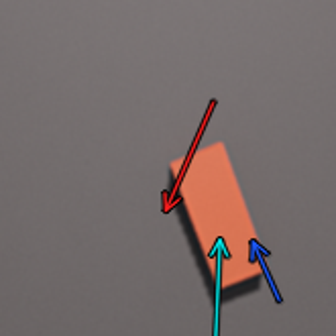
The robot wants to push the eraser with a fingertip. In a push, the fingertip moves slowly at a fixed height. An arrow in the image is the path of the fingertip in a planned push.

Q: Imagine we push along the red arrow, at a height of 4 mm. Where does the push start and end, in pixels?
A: From (213, 101) to (165, 210)

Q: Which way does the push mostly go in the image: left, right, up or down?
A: down

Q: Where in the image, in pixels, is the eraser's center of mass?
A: (219, 216)

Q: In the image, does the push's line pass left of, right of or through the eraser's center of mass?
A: Left of it

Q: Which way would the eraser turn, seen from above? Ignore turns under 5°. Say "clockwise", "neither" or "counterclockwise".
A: counterclockwise
